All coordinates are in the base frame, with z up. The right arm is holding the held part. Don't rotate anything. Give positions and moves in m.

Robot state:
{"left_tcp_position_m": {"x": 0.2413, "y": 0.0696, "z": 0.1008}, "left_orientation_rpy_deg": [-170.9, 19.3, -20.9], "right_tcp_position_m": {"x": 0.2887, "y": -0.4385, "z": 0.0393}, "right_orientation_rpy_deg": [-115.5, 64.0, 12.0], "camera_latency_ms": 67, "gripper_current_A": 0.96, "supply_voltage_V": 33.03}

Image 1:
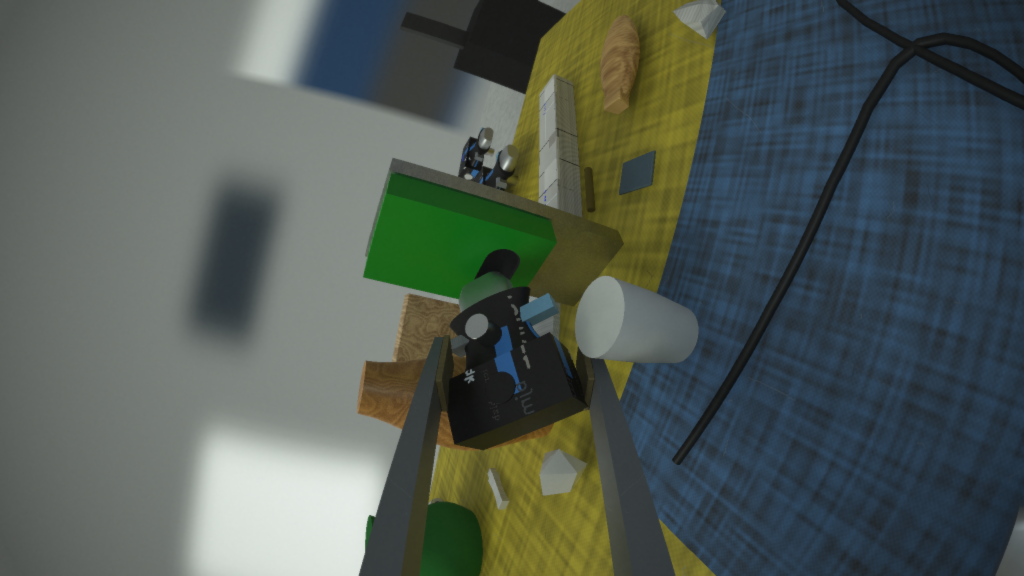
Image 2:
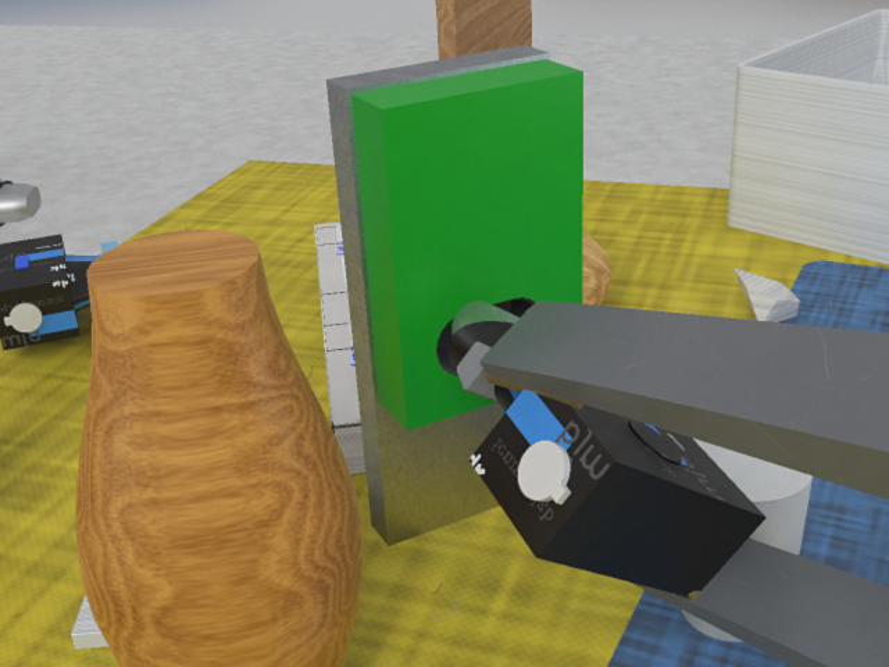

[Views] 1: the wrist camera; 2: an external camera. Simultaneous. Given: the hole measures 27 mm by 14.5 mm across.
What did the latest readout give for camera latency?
67 ms
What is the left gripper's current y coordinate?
0.0696
